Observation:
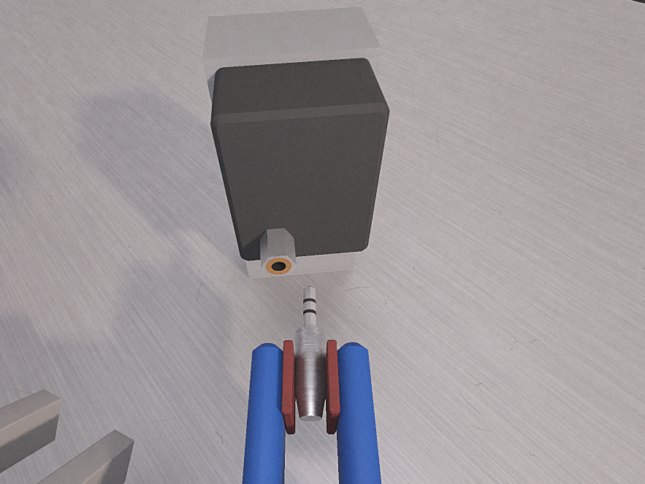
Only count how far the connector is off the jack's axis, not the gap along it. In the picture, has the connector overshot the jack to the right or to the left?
It has overshot to the right.
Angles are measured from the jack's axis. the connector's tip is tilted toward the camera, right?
yes
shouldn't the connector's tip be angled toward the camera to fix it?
no
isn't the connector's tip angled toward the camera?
yes
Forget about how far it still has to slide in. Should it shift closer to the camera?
Yes
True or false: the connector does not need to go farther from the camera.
True
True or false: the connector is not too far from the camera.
False
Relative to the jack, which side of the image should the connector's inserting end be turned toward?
Left
